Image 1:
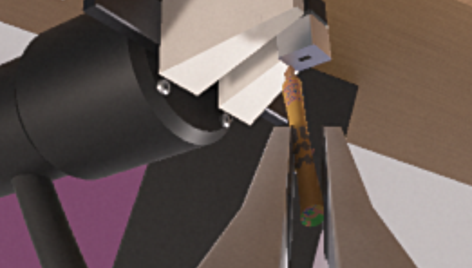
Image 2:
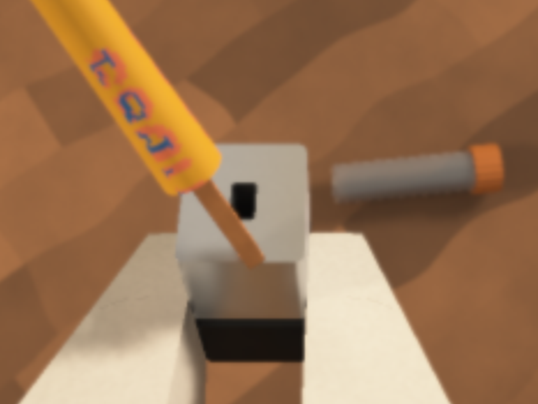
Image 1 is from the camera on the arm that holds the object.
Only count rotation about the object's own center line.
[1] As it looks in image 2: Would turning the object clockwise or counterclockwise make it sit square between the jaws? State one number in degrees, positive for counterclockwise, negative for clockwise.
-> 30

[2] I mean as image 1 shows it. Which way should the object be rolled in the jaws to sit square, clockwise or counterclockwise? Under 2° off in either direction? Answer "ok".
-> Counterclockwise
